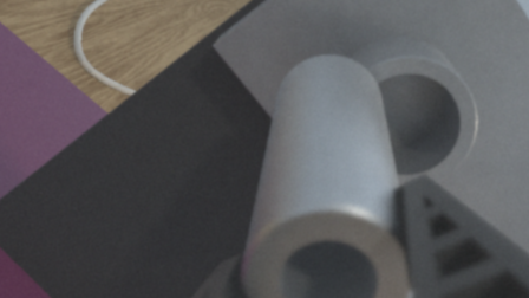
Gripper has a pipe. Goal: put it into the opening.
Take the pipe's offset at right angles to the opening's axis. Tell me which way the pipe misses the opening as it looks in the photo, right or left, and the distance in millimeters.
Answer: Left, 18.1 millimeters
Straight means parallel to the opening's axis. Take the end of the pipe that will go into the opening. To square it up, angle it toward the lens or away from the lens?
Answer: Away from the lens
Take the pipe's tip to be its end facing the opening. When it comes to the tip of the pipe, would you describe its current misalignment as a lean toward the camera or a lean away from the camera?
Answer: Toward
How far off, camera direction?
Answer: 9.3 mm too close to the camera.
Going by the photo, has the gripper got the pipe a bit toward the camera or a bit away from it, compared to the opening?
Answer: A bit toward the camera, 9.3 mm.
